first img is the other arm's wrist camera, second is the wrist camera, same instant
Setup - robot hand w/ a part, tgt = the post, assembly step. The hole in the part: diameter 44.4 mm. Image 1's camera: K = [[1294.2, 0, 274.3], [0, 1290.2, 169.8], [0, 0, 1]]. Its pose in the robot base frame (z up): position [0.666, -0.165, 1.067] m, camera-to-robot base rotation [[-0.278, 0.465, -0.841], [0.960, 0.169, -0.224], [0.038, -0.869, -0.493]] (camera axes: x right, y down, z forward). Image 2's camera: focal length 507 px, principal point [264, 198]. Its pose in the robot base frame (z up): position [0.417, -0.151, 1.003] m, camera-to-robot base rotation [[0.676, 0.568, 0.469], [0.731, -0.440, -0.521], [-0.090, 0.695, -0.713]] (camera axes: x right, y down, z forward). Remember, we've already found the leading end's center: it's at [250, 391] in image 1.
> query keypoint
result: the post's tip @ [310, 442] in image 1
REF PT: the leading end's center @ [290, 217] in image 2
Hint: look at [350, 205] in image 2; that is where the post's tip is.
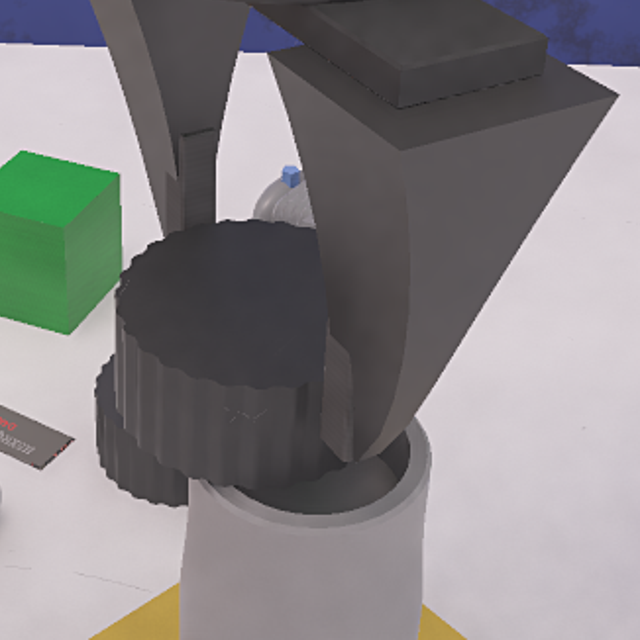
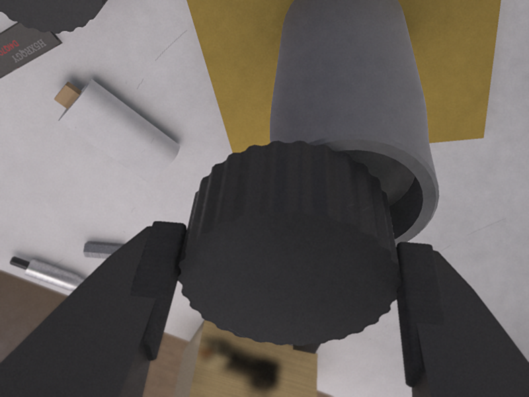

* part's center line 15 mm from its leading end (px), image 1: [255, 327]
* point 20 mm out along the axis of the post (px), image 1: [316, 353]
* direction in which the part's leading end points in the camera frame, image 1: [-0.06, 0.86, 0.51]
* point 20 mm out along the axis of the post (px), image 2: [352, 267]
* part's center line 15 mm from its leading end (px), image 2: [288, 263]
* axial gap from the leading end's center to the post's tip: 2.3 mm
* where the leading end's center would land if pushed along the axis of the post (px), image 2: [290, 211]
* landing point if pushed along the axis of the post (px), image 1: [250, 401]

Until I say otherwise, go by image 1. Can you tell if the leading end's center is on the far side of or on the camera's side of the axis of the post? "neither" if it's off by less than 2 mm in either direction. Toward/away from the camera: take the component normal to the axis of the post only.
far side

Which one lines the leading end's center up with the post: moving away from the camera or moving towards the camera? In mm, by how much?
10.5 mm towards

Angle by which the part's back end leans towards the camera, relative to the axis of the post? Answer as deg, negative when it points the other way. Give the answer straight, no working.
1
